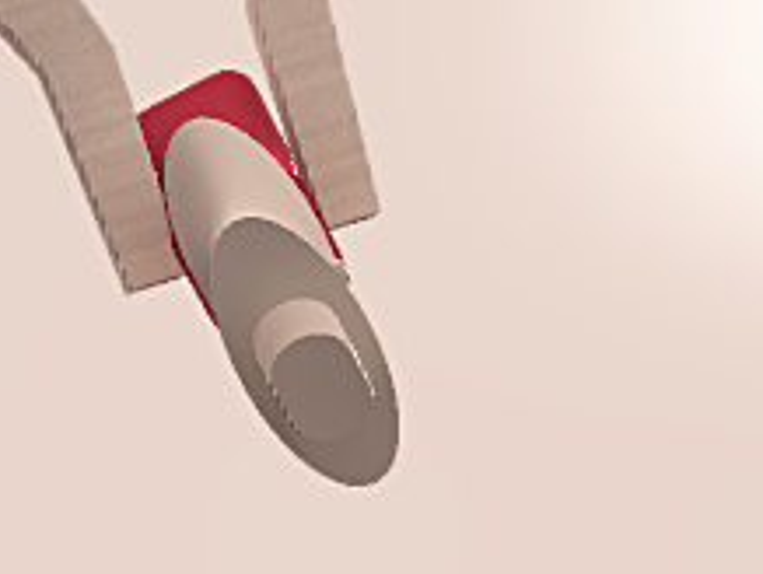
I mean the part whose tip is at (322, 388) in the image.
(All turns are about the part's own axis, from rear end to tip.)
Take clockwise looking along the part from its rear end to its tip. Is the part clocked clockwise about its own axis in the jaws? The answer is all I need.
Yes
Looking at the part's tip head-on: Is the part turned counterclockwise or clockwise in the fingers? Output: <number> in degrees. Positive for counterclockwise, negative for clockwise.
+12.9
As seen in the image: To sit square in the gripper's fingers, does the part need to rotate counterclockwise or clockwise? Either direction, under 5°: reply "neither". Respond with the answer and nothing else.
Clockwise
